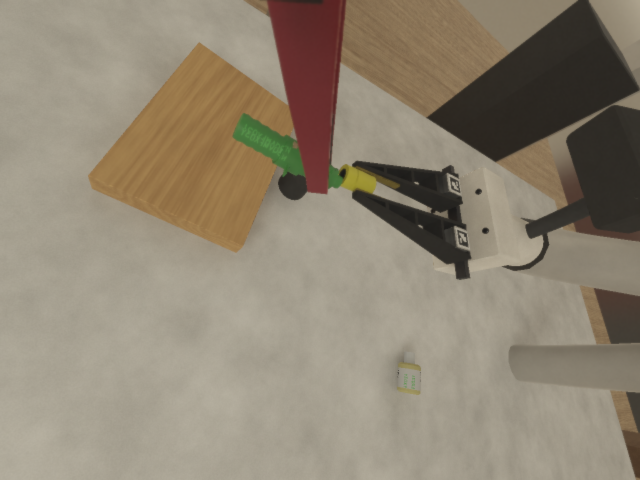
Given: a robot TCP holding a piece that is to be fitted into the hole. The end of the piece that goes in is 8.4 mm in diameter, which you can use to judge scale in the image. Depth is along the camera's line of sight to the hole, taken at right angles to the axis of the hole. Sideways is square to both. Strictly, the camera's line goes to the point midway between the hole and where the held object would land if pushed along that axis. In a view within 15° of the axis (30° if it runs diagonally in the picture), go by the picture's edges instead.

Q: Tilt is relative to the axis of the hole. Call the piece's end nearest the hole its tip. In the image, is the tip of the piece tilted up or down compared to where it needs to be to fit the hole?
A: down

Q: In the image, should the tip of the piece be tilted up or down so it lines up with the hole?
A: up

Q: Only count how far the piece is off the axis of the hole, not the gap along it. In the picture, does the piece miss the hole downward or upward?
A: It misses downward in the picture.

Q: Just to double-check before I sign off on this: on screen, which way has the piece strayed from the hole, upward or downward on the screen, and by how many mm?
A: Downward, 6 mm

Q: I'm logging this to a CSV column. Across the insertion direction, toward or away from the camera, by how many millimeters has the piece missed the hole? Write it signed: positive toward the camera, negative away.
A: 3

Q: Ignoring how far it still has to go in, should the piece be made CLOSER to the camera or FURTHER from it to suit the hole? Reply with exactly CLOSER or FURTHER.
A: FURTHER

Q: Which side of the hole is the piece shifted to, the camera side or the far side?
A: The camera side, 3 mm.
